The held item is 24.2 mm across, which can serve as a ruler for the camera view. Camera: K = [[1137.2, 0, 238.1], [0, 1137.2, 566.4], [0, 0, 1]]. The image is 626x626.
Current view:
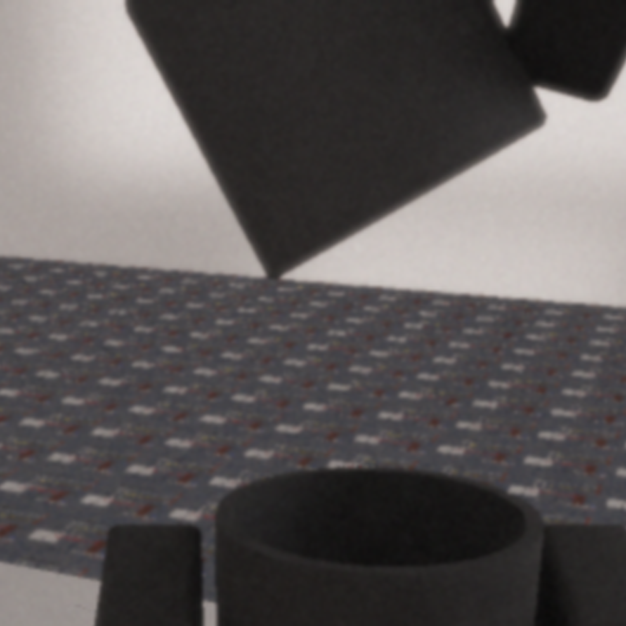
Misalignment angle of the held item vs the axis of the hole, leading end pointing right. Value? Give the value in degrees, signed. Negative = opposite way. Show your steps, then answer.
Leading end at (405, 205)
10 mm back along its center line: (346, 86)
If it were straight, that would be at (412, 66)
The difference has a component of 66.2 px left
At about 13.25 px/mm, that's 66.2 / 13.25 = 5.0 mm
Its tail end leans asin(5.0 / 10) = 30° that way, so its leading end points right
=> 30
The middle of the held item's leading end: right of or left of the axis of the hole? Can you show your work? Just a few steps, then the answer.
Leading end at (405, 205), hole at (377, 513)
Gap along the axis ≈ 26.1 mm
Pushed straight in, it lands at (389, 519)
Its miss has a component of 12.5 px right
Scale that way ≈ 11.49 px/mm
Offset = 12.5 / 11.49 = 1.1 mm
=> Right
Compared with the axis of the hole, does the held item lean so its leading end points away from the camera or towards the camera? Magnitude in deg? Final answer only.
4° towards
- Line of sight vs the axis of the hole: 71°
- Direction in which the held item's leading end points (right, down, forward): [0.49, 0.85, 0.20]
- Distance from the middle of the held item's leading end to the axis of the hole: 1.9 mm
